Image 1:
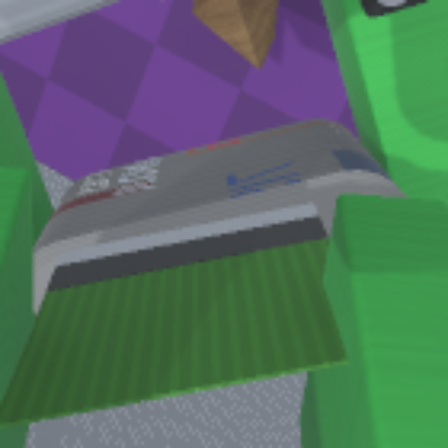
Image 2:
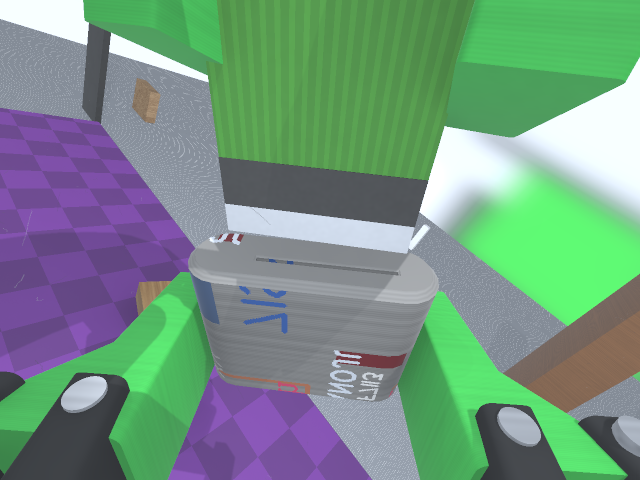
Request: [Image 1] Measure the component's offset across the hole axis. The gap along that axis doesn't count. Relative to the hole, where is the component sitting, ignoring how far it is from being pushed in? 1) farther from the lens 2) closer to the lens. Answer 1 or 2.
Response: 2
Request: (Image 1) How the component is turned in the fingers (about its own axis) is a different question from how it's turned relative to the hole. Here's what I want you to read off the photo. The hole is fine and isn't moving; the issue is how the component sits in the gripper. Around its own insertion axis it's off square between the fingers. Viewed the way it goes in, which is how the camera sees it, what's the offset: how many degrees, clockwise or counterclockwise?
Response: 15.7 degrees counterclockwise
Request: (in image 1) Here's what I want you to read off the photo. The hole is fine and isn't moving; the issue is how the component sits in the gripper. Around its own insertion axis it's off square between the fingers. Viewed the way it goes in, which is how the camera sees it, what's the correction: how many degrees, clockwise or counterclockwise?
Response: 15.7 degrees clockwise
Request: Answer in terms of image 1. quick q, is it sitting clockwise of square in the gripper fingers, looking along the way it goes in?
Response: no
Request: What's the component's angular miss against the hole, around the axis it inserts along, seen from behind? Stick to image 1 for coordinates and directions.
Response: 2.9 degrees clockwise
